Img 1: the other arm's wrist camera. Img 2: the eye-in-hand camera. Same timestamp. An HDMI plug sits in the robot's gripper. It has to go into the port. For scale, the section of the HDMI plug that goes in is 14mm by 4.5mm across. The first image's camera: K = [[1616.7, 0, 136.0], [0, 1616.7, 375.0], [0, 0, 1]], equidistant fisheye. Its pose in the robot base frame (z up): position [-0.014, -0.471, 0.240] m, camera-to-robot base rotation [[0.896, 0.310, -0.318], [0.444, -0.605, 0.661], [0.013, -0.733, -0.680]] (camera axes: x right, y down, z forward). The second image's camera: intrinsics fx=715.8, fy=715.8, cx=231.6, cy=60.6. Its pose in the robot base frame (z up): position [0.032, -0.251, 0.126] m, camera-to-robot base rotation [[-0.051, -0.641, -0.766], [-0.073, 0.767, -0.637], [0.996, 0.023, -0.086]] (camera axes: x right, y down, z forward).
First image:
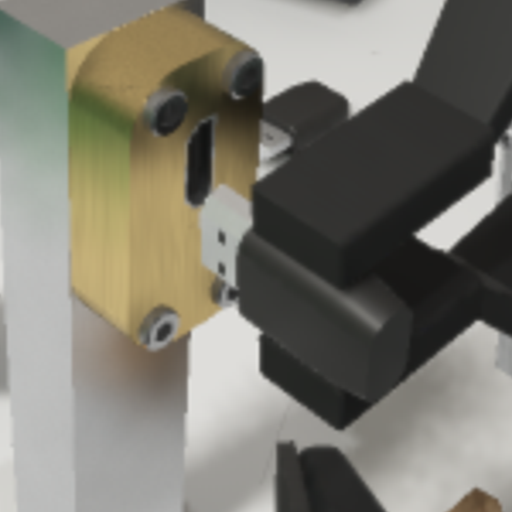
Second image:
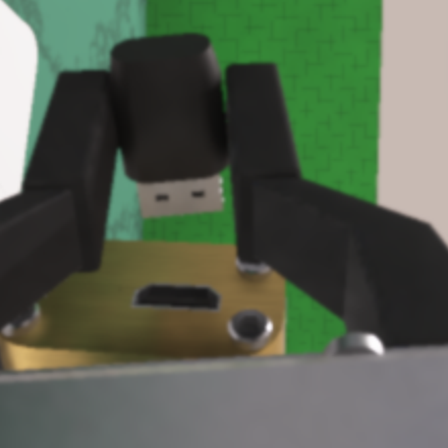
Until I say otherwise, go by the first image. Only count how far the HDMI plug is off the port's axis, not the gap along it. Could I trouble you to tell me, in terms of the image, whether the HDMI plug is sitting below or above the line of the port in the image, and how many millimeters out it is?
Below, 6.5 mm
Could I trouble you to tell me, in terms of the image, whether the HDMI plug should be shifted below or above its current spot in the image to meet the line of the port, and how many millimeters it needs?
Above, 6.5 mm
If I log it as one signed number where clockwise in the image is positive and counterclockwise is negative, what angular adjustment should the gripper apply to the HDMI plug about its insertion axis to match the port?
8°
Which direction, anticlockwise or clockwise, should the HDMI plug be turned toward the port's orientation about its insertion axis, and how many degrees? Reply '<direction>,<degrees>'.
clockwise,8
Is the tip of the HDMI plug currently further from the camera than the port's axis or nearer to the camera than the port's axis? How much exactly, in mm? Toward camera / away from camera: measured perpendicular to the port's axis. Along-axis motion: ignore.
6.5 mm nearer
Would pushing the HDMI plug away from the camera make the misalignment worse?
No
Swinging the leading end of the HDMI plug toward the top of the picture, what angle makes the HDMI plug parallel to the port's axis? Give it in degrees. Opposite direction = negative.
-1
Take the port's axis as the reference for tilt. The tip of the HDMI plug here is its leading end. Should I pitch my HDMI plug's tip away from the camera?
Yes.
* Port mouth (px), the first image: (199, 165)
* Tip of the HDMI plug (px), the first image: (211, 228)
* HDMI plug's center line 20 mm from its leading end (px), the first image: (320, 306)
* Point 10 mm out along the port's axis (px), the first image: (249, 197)
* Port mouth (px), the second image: (177, 296)
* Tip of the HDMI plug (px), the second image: (183, 206)
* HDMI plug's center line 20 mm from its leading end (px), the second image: (169, 111)
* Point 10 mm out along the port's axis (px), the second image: (174, 252)
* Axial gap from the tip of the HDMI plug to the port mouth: 12.1 mm
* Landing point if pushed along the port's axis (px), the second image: (186, 258)
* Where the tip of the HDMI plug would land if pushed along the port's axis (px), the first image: (151, 188)
